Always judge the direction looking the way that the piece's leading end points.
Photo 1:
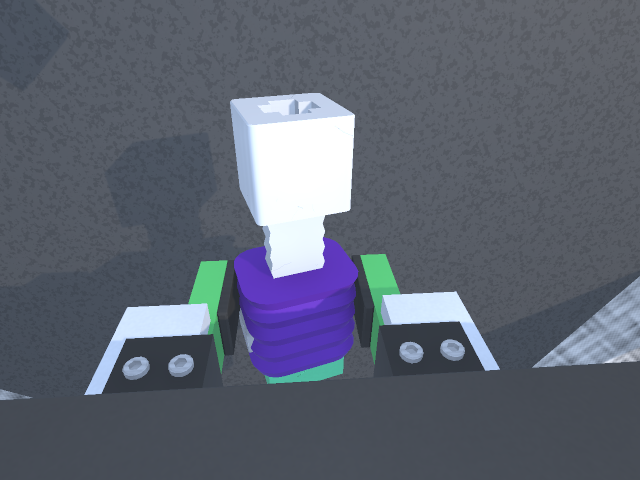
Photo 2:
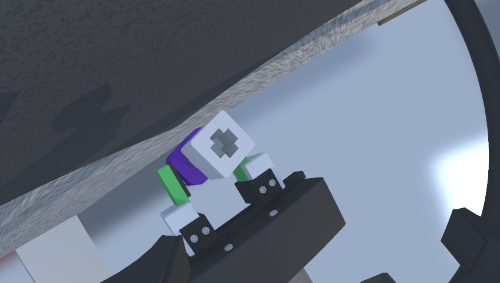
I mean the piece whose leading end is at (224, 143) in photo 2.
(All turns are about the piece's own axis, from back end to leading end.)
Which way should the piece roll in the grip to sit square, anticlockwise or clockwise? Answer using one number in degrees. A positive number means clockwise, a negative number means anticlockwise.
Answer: -16
